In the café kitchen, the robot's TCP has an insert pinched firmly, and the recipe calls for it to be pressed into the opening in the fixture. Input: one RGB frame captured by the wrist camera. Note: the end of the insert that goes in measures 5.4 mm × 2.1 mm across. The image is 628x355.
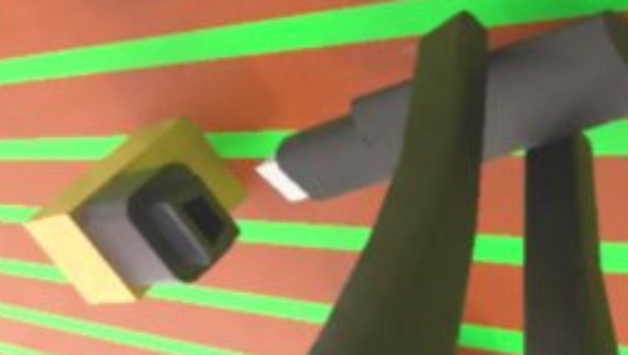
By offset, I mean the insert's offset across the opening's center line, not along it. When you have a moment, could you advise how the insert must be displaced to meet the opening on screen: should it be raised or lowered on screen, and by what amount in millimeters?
Lowered, 3.0 mm
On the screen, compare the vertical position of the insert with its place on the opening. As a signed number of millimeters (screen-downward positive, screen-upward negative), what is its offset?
-3.0 mm
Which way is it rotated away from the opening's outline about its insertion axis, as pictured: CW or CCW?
CCW
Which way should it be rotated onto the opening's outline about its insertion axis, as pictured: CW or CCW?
CW
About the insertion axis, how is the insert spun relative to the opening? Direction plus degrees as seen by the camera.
CCW 12°
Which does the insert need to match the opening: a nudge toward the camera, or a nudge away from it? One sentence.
It needs a nudge toward the camera.
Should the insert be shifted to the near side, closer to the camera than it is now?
Yes
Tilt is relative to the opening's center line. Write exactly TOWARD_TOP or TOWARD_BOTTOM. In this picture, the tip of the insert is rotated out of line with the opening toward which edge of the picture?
TOWARD_BOTTOM
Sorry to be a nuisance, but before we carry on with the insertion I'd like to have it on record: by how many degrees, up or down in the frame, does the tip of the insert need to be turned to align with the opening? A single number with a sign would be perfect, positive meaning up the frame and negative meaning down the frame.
+5°
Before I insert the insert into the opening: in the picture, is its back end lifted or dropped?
Lifted
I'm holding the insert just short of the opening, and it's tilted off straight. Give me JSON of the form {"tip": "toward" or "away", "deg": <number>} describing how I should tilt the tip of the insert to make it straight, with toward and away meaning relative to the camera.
{"tip": "away", "deg": 7}
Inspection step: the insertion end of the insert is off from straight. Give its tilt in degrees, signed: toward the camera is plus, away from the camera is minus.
7°
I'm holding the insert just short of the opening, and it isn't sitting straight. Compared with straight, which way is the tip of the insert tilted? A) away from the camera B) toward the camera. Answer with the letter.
B
